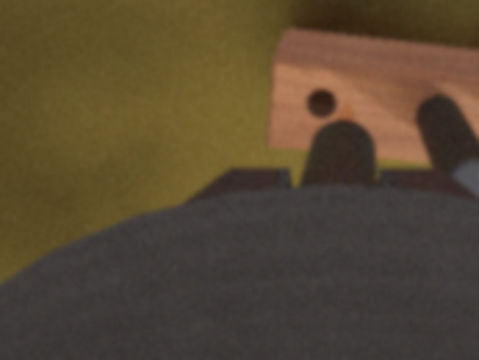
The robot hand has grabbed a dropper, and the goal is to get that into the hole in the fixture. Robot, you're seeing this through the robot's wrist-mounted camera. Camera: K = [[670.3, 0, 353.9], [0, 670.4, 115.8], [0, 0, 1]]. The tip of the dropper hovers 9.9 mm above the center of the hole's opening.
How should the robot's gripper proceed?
Swing the dropper's back end 2.2° to the right and 5.1° further from the camera, pivoting on its tip. Shift the dropper 8.1 mm to the left and 2.3 mm further from the camera. Then guide it straight in.
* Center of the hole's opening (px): (321, 103)
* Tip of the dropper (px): (347, 105)
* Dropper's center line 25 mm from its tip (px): (345, 124)
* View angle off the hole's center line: 16.4°
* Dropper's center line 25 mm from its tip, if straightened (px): (349, 131)
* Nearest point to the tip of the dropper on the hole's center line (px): (321, 112)
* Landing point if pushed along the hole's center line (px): (346, 97)
